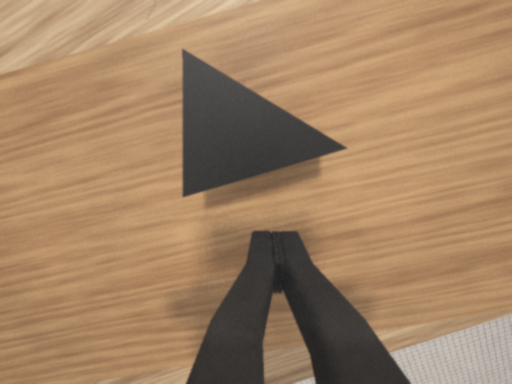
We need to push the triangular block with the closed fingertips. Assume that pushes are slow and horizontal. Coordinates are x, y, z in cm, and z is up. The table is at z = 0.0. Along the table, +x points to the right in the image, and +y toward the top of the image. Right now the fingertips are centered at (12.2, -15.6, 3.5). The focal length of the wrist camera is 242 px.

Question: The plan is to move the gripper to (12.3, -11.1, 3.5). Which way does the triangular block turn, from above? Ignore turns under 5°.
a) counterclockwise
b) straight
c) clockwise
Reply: a

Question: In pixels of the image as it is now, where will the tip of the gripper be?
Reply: (280, 138)

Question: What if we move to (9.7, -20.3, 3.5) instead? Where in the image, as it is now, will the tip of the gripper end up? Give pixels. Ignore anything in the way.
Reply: (222, 325)
